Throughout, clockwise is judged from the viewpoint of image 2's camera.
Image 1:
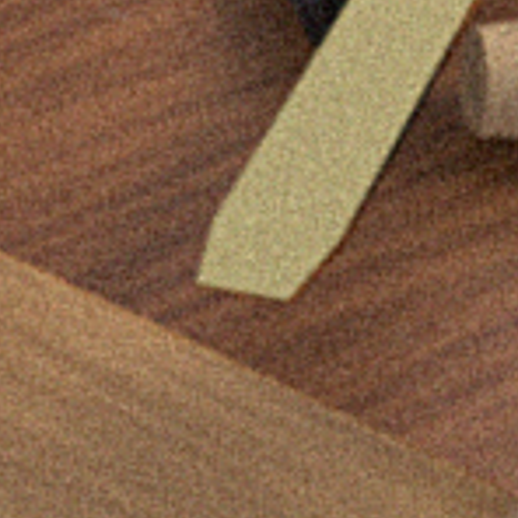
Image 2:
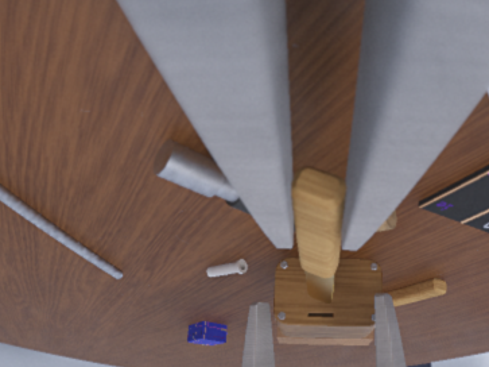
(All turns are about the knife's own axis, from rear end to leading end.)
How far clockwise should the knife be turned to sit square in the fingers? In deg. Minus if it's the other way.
-21

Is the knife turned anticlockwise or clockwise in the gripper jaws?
clockwise
